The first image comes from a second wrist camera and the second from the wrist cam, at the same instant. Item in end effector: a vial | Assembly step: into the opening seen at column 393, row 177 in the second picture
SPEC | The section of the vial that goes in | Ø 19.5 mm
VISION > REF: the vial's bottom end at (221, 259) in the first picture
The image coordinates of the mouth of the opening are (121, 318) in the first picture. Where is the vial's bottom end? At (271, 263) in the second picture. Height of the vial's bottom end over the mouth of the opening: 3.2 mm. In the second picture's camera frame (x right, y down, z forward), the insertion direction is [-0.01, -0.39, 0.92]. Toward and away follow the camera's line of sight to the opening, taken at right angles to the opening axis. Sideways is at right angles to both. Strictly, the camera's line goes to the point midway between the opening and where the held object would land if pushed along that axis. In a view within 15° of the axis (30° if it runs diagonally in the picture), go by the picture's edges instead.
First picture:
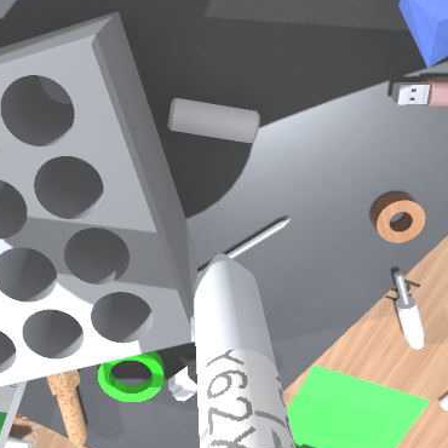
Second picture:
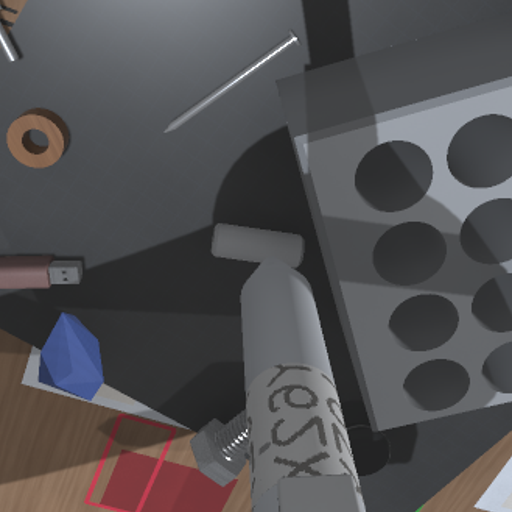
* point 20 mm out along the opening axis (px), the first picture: (116, 356)
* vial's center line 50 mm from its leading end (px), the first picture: (235, 366)
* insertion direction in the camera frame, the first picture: [0.01, -0.39, 0.92]
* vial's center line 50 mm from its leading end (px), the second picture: (288, 382)
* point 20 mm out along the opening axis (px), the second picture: (414, 208)
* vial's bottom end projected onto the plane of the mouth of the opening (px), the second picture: (270, 257)
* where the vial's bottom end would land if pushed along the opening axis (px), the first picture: (220, 254)

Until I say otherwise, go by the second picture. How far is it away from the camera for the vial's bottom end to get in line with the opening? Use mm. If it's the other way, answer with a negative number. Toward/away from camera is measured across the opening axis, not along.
-12

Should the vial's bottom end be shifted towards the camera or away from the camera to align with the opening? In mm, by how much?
towards, 12 mm

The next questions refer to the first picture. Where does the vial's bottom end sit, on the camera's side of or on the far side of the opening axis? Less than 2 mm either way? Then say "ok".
camera's side

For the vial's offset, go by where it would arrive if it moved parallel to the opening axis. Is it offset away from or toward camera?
Toward

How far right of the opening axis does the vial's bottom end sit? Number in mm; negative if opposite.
+34
